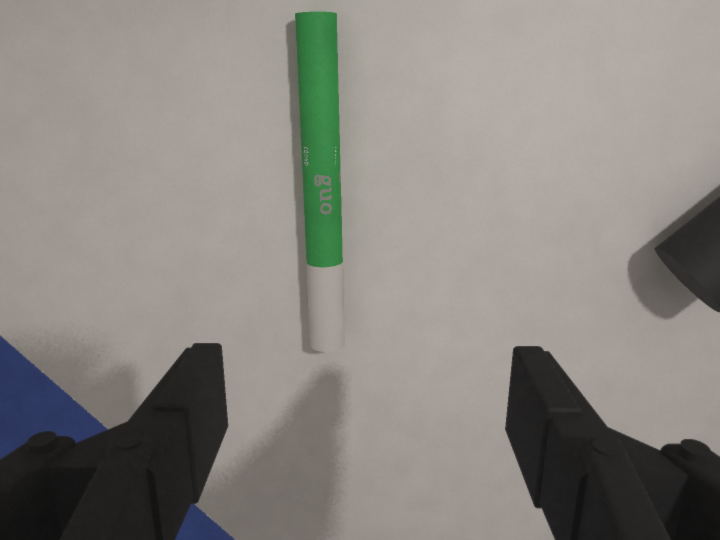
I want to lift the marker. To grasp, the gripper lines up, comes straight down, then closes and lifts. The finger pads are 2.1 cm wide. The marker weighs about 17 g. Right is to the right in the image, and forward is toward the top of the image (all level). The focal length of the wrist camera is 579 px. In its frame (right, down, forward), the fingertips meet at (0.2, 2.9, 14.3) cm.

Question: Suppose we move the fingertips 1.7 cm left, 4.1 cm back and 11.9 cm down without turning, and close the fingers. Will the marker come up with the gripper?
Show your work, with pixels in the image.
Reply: Open fingertips: (255, 332) and (406, 334)
Their height above the table: 0.5 cm
Way in: clear.
The fingers overlap it by 1.1 cm from their tips.
Width at the pads: 1.6 cm
Once gripped, the pads press on it head-on.
Weight: about 17 g
Center of mass: (322, 194), 6.4 cm horizontally from the middle of where it's gripped
The pads can hold that.
Answer: Yes

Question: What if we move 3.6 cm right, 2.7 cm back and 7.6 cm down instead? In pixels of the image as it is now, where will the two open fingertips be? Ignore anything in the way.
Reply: (369, 348) and (551, 350)

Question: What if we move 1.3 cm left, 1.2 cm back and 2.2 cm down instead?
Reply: (202, 384) and (443, 387)

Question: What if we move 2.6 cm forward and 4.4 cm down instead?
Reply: (252, 237) and (482, 238)

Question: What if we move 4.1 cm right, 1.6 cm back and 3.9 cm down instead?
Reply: (386, 369) and (606, 371)

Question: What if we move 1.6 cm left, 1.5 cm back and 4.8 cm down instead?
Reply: (216, 349) and (424, 352)

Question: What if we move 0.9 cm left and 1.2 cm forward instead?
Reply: (183, 343) and (473, 346)

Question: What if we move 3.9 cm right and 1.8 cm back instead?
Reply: (382, 447) and (656, 451)

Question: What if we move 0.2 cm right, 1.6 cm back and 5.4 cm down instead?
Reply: (270, 345) and (474, 347)
